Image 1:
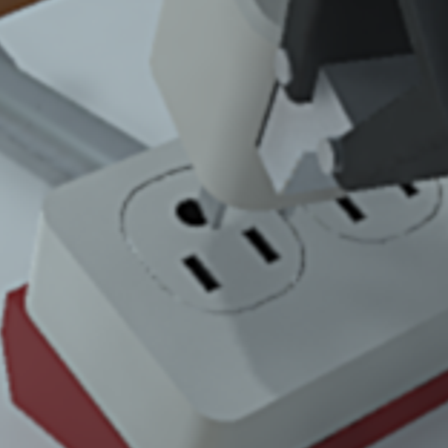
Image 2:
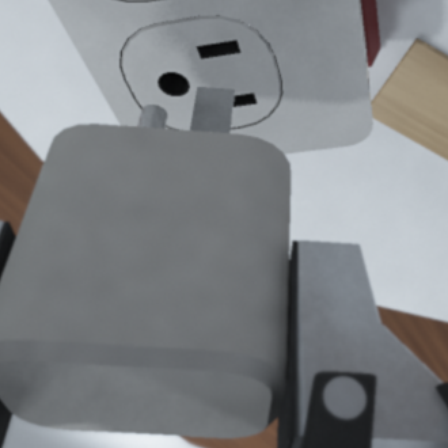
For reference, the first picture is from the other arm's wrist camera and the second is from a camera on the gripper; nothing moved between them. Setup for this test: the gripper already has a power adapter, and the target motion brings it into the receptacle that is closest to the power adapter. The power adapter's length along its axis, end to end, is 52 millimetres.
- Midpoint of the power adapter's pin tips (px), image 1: (233, 185)
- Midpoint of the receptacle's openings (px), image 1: (213, 237)
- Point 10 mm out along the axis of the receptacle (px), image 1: (225, 199)
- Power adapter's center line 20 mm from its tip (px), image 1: (259, 101)
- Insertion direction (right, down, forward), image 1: [-0.26, 0.54, 0.80]
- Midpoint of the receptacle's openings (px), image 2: (202, 80)
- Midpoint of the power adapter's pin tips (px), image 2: (187, 114)
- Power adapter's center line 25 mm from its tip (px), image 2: (167, 228)
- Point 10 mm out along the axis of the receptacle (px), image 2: (196, 116)
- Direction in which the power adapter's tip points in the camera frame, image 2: [0.02, -0.78, 0.62]
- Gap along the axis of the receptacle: 12 mm
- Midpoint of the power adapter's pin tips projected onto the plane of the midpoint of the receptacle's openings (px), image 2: (195, 72)
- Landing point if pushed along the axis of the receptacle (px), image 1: (220, 229)
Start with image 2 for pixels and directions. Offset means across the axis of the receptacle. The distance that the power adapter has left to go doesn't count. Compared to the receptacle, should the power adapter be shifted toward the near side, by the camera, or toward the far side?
Toward the far side, 1 mm.
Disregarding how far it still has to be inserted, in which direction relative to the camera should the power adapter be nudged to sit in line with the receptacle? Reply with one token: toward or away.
away
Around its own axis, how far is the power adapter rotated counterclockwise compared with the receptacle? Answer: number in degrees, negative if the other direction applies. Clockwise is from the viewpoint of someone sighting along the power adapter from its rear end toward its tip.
-16.1
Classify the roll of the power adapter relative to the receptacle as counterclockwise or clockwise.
Clockwise
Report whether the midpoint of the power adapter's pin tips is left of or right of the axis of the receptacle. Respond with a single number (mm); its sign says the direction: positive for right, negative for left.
-2
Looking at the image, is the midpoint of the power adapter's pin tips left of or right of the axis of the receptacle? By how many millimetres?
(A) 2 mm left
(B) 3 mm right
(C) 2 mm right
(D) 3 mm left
A
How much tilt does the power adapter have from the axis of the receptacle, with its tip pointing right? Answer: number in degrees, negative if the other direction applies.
0.0
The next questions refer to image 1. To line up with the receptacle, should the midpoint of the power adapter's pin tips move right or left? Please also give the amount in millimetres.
1 mm left
